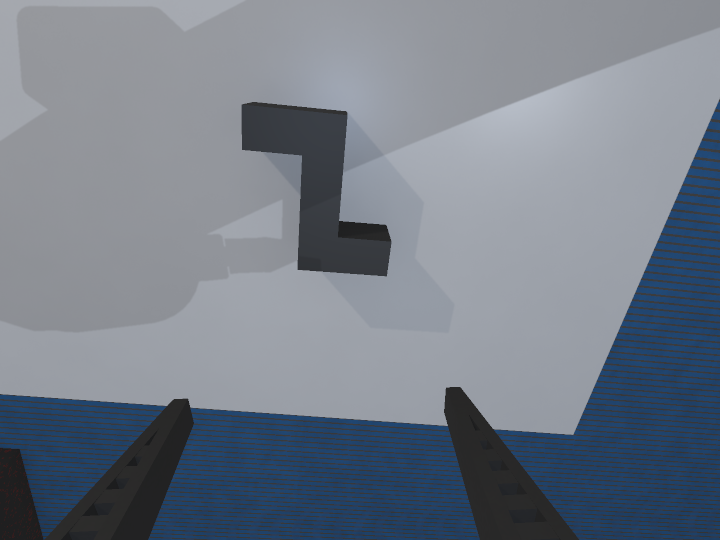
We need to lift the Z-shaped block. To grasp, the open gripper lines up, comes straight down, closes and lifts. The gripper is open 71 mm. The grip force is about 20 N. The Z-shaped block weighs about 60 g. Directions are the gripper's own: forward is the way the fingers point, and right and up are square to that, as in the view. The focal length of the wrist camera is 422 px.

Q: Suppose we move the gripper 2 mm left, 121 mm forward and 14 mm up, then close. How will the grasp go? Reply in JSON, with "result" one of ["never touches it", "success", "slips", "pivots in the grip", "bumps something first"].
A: {"result": "success"}

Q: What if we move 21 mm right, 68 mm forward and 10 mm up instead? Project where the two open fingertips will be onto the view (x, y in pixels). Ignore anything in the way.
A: (290, 273) and (459, 267)

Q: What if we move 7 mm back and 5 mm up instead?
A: (178, 417) and (452, 405)

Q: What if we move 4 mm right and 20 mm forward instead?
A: (225, 365) and (444, 356)
